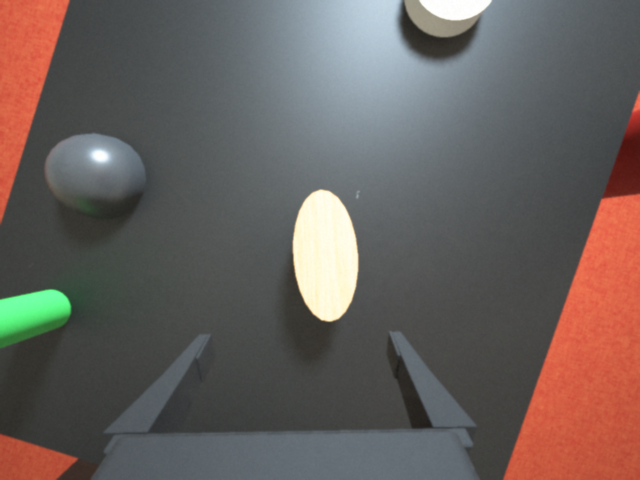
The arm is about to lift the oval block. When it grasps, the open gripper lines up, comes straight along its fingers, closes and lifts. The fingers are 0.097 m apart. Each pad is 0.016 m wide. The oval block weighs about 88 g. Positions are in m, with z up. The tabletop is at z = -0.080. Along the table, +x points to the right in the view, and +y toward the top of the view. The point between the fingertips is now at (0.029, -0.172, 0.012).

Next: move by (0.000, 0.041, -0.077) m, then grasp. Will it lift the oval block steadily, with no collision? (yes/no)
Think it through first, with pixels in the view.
Open fingertips: (249, 259) and (364, 257)
Their height above the table: 0.016 m
Way in: clear.
The fingers overlap it by 0.028 m from their tips.
Width at the pads: 0.047 m
Once gripped, the pads press on it head-on.
Weight: about 88 g
Center of mass: (324, 254)
The pads can hold that.
Answer: yes

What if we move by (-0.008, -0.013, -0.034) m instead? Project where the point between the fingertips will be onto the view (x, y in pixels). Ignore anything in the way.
(292, 342)

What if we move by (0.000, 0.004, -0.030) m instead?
(303, 319)

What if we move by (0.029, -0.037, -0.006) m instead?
(351, 401)

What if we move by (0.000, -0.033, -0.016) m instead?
(302, 385)
